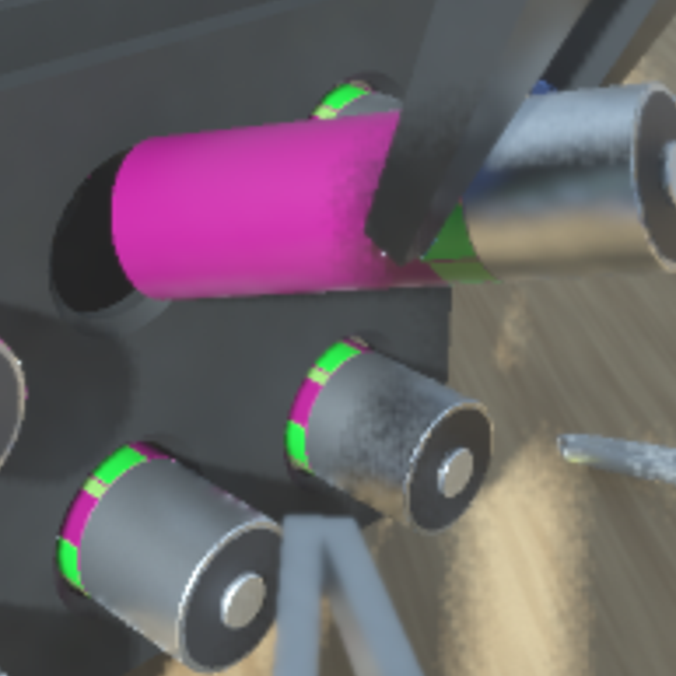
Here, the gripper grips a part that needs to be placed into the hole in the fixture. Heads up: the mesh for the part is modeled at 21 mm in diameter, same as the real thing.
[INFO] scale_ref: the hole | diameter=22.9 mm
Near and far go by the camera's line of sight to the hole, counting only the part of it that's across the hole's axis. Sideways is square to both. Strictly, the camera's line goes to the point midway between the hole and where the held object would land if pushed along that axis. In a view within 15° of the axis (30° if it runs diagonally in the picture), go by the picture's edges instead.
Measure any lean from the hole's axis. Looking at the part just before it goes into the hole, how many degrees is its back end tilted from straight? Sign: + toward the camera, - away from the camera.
-3.1°

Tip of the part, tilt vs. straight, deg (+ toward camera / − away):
3.1°

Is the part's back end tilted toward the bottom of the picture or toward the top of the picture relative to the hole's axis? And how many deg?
up, 23.6°

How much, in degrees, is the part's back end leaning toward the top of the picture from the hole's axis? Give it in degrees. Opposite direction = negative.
23.6

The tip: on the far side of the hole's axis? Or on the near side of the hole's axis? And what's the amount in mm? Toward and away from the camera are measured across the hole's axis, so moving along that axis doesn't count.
near side, 3 mm
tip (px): (159, 218)
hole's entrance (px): (130, 241)
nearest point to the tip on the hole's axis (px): (159, 256)
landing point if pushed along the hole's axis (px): (129, 203)
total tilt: 23.8°
